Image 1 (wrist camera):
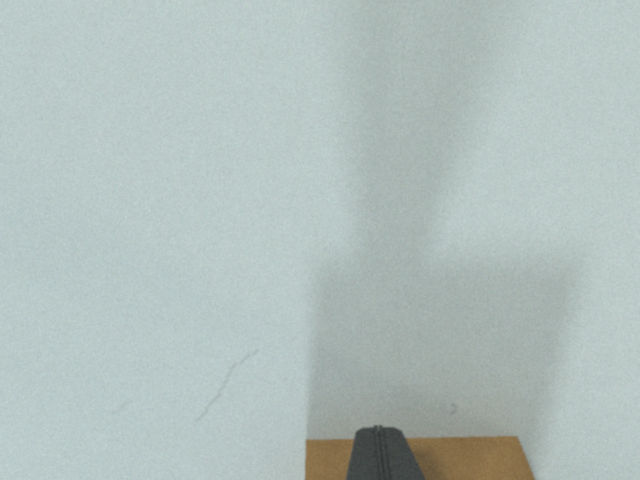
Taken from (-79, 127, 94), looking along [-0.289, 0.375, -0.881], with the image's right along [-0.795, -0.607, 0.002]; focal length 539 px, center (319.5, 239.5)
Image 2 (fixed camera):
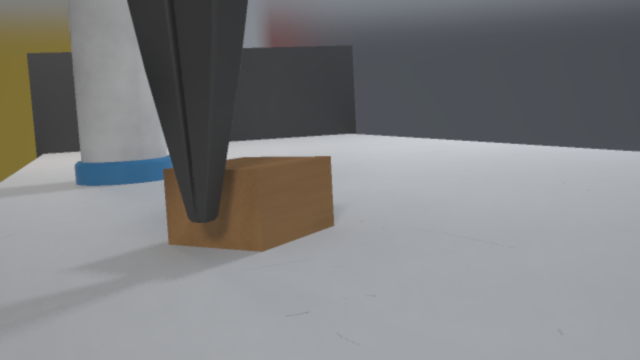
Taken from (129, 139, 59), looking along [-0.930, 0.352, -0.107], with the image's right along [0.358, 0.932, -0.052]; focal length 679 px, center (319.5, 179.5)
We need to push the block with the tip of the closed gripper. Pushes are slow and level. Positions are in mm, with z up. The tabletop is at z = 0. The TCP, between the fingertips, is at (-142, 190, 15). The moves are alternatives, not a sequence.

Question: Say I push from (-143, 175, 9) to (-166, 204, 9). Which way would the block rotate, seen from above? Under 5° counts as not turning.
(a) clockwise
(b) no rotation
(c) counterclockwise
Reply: b

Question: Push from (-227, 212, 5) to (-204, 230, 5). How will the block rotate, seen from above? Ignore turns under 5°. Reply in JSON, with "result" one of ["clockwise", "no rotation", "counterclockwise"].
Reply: {"result": "clockwise"}

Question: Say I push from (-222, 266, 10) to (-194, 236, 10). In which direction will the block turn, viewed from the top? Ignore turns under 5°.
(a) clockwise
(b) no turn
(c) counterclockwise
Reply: b

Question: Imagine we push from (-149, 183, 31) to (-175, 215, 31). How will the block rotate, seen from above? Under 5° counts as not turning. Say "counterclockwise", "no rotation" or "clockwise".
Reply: no rotation

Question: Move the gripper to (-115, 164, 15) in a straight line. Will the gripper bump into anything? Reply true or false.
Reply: false
